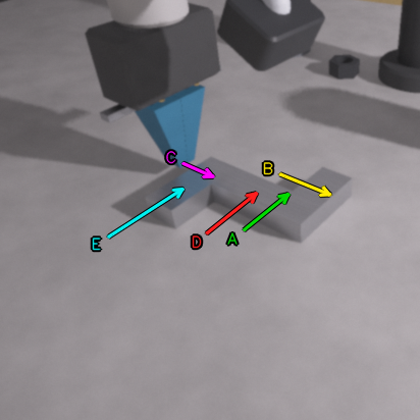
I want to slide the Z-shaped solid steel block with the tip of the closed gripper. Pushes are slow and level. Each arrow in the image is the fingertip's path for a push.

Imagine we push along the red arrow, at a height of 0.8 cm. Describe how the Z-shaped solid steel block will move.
It slides along with almost no turn.
